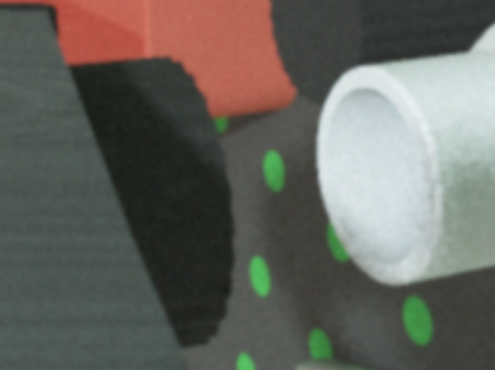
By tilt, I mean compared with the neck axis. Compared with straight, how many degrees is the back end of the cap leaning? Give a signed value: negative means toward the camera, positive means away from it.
+3°
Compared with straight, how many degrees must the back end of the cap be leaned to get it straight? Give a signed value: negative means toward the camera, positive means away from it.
-3°
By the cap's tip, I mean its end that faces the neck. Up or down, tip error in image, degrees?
Down 2°
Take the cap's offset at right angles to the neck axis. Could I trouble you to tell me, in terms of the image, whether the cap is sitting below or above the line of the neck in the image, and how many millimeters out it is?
Above, 1.1 mm
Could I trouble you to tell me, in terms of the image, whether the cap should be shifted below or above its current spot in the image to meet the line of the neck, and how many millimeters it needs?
Below, 1.1 mm
